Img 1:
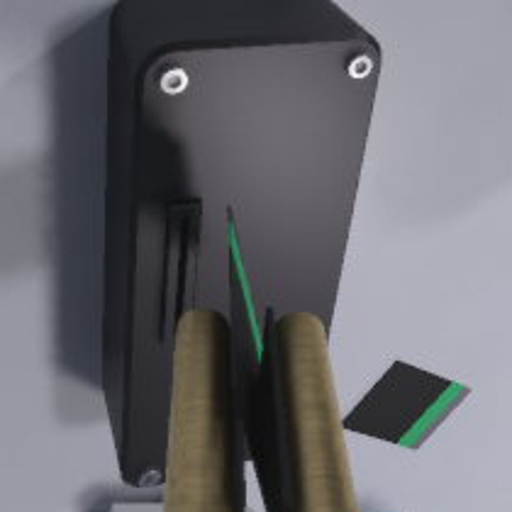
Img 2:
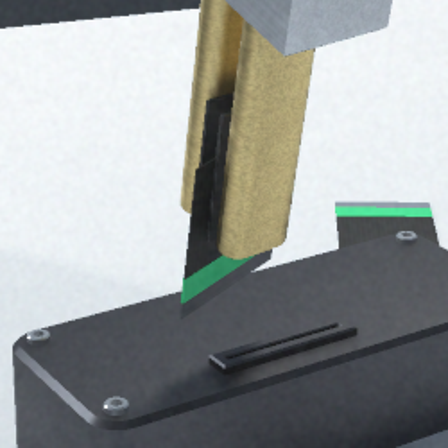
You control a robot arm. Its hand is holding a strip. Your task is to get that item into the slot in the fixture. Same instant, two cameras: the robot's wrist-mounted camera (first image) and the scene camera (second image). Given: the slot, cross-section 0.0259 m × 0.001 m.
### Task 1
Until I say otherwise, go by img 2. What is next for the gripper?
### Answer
Swing the strip's rear end 6 deg to the left and 17 deg further from the camera, pivoting on its leading end. Turn it 16 deg clockwise, as seen from its rear end. Shift the strip 11 mm to the right and 1 mm nearer to the camera. Then push it straight in.

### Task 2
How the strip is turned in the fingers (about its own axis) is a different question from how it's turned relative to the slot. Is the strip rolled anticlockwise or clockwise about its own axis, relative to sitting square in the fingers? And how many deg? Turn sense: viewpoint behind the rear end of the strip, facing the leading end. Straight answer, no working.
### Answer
16 deg anticlockwise

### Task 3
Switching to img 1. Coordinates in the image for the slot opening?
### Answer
[181, 278]

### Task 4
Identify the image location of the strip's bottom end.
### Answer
[245, 273]

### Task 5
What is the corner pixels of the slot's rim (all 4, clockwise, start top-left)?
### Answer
[183, 218], [188, 217], [180, 333], [174, 334]

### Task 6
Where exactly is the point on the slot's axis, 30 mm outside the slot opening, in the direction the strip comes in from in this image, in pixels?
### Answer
[237, 427]

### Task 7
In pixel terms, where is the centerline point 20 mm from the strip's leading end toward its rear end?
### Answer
[250, 368]

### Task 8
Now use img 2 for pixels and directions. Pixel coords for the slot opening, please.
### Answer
[284, 340]

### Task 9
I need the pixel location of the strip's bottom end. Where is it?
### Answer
[226, 287]

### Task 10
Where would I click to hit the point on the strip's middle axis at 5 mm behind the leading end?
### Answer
[228, 268]

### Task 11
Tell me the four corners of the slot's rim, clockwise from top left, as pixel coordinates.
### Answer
[226, 356], [337, 323], [340, 325], [228, 358]

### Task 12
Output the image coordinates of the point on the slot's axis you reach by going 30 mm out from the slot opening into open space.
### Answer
[285, 193]

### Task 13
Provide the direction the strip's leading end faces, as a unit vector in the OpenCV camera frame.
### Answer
[-0.07, 0.83, 0.55]

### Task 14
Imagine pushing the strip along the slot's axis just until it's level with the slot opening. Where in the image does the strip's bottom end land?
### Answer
[226, 336]

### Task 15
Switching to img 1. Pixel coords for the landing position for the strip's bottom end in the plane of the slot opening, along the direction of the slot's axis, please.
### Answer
[225, 233]

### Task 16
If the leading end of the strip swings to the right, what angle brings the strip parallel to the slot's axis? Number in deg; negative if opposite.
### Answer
-15

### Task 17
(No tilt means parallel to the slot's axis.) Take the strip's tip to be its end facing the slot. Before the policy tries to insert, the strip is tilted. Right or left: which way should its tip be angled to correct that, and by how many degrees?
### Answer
Left, 15 degrees
